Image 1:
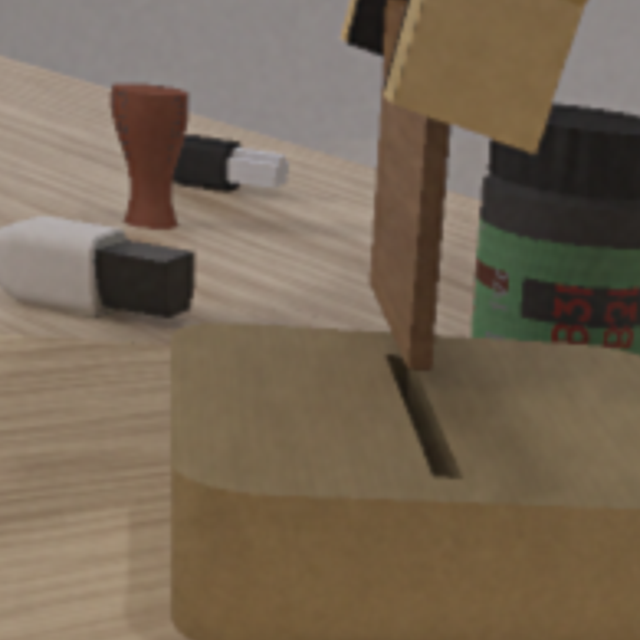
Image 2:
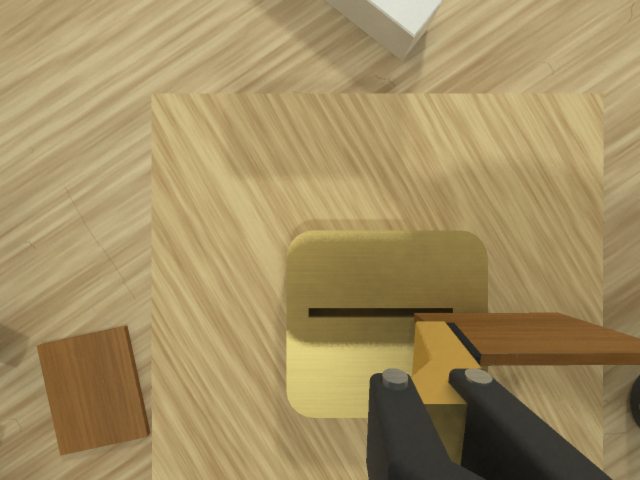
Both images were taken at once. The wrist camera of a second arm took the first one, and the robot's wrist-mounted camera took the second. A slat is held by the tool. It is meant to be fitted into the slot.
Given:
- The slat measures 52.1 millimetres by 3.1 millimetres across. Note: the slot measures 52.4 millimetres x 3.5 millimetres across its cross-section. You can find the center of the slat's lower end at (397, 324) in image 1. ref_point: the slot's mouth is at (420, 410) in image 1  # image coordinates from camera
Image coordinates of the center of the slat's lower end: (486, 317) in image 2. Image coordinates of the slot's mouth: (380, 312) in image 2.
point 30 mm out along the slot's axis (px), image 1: (435, 160)
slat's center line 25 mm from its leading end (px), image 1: (410, 142)
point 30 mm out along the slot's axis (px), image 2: (402, 335)
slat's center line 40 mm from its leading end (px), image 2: (570, 356)
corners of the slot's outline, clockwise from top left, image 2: (308, 308), (452, 308), (452, 317), (308, 317)
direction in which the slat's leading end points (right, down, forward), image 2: [-0.02, -0.02, 1.00]
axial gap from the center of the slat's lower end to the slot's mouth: 1.5 mm
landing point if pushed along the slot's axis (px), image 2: (484, 316)
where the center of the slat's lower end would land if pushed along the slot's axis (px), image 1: (397, 335)
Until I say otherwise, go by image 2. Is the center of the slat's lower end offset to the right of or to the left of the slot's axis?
right
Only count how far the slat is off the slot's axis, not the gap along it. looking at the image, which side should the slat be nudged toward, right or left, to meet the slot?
left
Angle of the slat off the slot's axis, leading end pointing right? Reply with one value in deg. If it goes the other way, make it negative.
-1
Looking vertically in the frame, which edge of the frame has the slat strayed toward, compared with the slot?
The bottom edge
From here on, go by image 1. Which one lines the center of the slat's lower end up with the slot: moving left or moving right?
right
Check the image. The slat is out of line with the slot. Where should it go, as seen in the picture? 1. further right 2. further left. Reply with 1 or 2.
1
